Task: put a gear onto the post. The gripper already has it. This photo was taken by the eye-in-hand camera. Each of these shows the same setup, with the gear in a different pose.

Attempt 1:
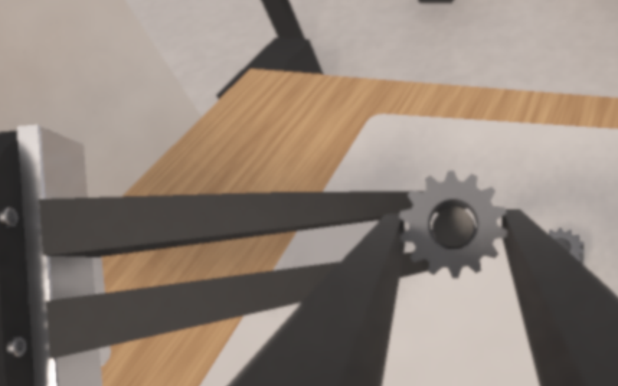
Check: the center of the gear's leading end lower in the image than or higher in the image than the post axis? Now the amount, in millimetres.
0.0 mm
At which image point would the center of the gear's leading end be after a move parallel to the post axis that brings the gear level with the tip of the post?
(453, 226)

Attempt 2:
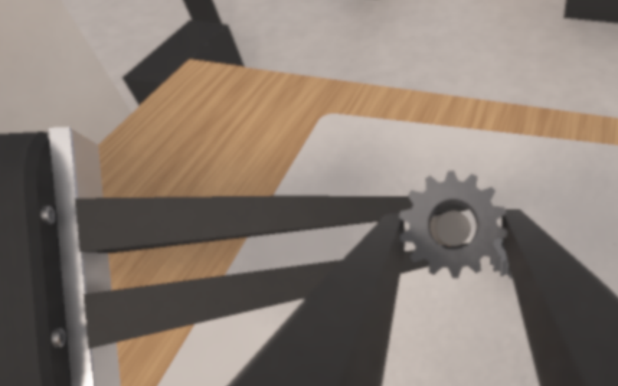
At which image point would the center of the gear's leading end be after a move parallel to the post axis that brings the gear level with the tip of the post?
(441, 228)

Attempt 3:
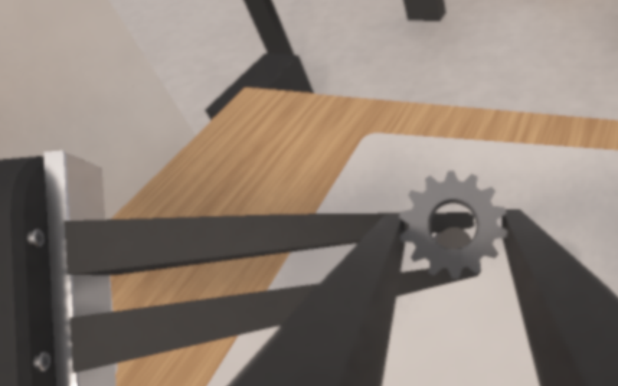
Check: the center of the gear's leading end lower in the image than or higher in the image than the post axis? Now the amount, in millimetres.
higher, 5.7 mm
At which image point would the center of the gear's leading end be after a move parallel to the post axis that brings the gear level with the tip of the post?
(452, 228)

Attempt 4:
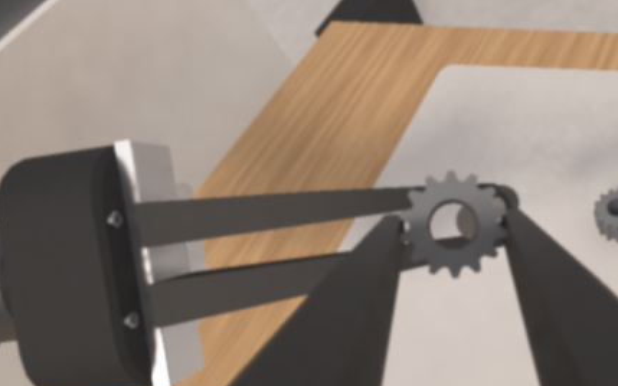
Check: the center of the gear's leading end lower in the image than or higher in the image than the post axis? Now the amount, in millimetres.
lower, 0.2 mm
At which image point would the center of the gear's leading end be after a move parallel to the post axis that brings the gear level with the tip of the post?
(461, 221)

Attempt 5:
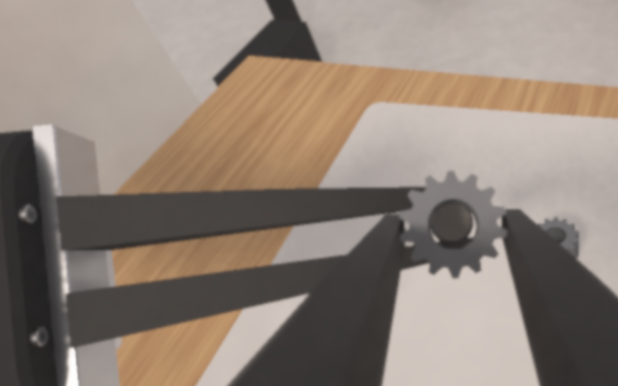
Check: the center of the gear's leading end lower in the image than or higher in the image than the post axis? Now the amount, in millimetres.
lower, 1.5 mm
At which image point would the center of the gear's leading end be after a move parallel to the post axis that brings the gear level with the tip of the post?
(453, 226)
